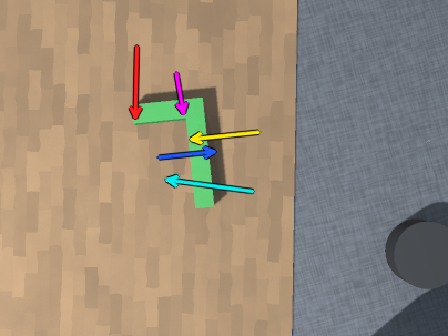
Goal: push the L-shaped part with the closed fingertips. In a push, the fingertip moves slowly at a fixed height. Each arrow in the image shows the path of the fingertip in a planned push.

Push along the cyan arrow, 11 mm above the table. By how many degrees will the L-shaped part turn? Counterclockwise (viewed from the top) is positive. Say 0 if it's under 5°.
-41
